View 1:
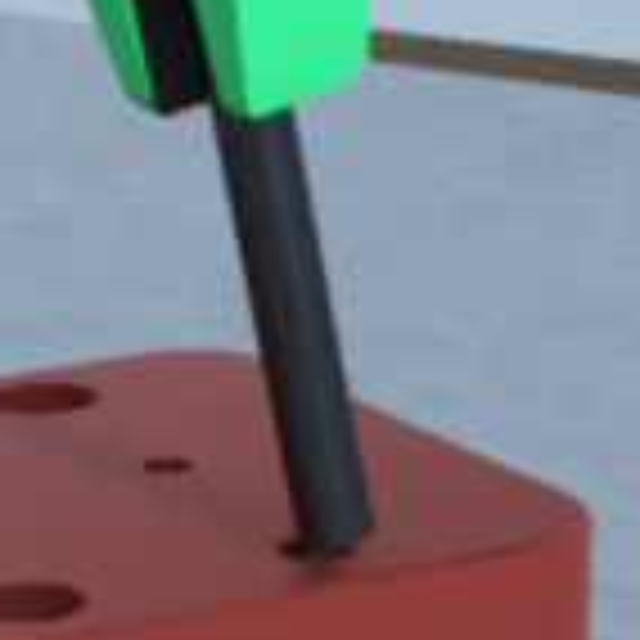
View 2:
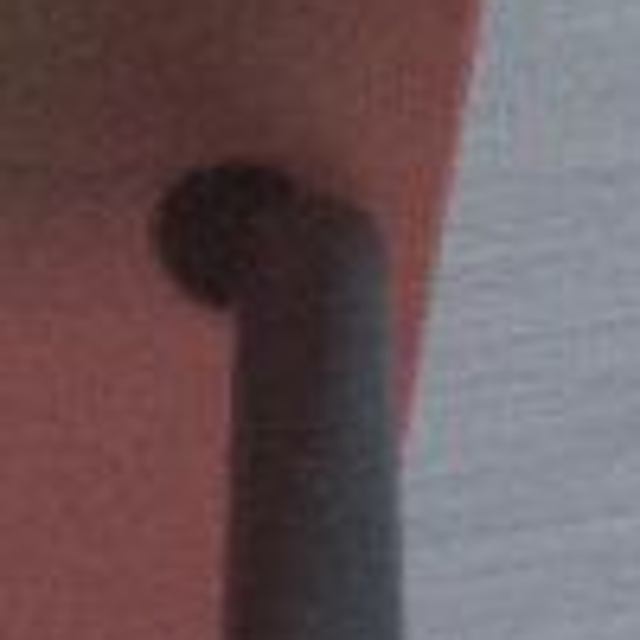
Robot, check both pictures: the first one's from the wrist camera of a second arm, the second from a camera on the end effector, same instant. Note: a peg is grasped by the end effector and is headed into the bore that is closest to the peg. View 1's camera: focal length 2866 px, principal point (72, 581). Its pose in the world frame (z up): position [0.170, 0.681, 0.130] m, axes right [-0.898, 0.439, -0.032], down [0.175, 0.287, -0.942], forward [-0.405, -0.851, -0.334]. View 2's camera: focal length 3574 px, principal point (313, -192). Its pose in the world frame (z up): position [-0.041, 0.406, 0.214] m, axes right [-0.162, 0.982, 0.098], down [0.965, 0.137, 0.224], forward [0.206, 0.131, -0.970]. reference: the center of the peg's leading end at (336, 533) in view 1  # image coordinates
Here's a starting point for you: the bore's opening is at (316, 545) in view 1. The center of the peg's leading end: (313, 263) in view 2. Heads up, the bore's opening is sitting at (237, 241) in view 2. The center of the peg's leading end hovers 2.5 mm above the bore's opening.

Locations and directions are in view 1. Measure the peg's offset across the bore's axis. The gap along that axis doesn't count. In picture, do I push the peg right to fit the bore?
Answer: No
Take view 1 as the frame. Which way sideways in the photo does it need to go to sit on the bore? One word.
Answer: left
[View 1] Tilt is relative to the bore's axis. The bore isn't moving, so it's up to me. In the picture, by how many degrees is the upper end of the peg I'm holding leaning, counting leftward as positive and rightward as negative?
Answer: 11°
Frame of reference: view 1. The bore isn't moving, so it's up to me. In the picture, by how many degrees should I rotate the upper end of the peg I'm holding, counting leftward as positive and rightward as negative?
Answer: -11°
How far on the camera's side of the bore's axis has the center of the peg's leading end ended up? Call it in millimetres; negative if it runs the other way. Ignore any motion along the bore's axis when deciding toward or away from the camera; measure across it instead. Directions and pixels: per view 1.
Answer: 3.3
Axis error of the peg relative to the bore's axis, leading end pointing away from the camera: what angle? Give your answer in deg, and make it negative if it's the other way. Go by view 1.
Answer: 2
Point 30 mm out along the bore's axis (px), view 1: (315, 270)
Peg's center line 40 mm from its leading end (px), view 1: (263, 166)
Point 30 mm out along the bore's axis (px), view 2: (287, 463)
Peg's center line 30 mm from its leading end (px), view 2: (313, 585)
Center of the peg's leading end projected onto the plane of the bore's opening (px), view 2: (309, 247)
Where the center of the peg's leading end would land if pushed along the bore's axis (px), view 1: (336, 555)
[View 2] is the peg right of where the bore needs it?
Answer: yes
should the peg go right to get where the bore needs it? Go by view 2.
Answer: no
